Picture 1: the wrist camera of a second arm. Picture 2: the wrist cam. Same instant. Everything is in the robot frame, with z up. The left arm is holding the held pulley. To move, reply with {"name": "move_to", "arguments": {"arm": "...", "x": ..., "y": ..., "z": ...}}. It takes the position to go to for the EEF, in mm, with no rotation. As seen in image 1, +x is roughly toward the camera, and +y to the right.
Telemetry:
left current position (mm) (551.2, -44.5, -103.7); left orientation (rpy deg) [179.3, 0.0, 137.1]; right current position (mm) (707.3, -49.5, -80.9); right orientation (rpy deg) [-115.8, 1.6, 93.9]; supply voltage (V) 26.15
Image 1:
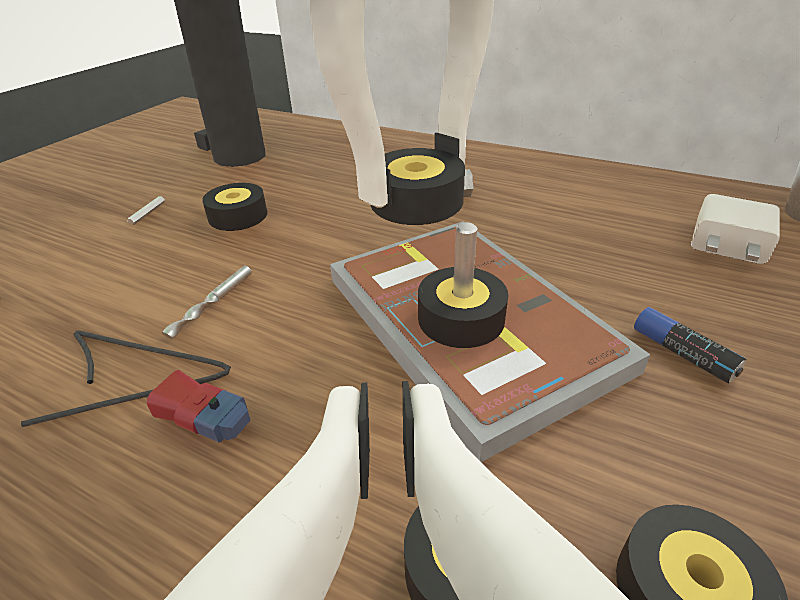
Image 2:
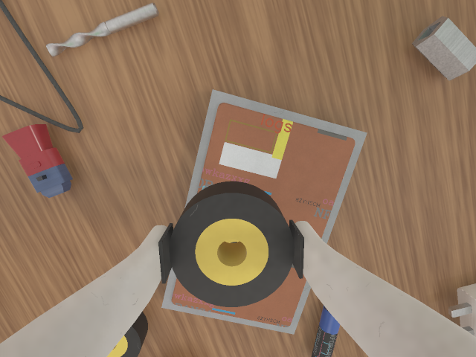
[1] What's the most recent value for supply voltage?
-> 26.15 V
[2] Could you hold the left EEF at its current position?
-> {"name": "move_to", "arguments": {"arm": "left", "x": 551.2, "y": -44.5, "z": -103.7}}
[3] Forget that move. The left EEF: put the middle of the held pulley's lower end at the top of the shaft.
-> {"name": "move_to", "arguments": {"arm": "left", "x": 570.1, "y": -21.8, "z": -106.5}}
